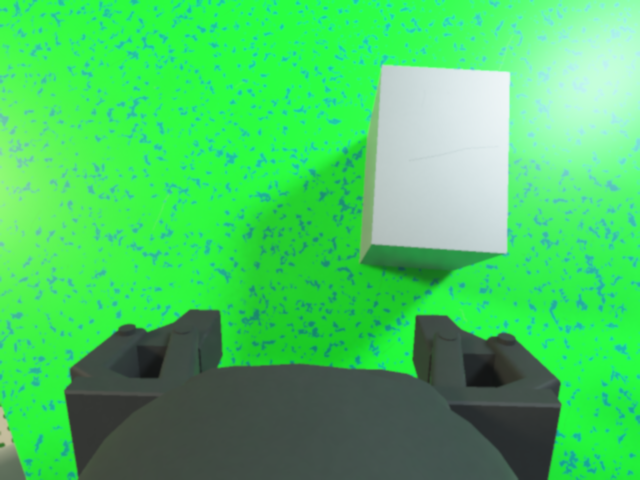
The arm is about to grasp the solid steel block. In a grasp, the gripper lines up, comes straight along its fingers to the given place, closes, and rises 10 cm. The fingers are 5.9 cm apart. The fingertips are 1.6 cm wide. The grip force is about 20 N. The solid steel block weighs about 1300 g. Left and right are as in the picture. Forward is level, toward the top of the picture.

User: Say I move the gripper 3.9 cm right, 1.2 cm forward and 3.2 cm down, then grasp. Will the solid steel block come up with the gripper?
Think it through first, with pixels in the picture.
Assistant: Open fingertips: (345, 297) and (503, 301)
Their height above the table: 3.5 cm
Way in: clear.
Between the pads: nothing. They close 0.8 cm to the side of it.
Answer: No

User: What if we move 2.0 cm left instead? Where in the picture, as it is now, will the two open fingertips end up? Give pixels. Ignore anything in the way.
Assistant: (159, 333) and (349, 338)

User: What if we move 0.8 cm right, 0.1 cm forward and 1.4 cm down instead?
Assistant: (255, 329) and (430, 333)

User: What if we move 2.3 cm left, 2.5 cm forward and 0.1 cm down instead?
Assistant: (153, 255) and (338, 258)
